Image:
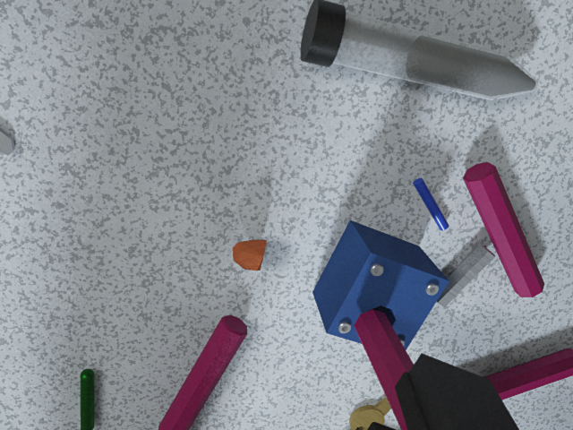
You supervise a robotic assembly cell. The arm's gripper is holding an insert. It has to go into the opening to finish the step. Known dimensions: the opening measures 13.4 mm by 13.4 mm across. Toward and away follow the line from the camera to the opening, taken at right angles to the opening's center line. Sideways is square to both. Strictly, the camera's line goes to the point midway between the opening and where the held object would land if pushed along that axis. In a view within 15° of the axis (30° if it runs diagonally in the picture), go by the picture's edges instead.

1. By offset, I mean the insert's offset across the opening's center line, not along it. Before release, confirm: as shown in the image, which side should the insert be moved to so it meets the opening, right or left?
Right

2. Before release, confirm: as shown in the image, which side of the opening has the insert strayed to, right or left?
Left

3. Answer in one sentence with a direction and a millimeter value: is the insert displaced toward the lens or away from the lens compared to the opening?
It is displaced 4.5 mm toward the lens.

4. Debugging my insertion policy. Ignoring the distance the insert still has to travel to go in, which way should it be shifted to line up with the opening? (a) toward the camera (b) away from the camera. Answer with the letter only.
b
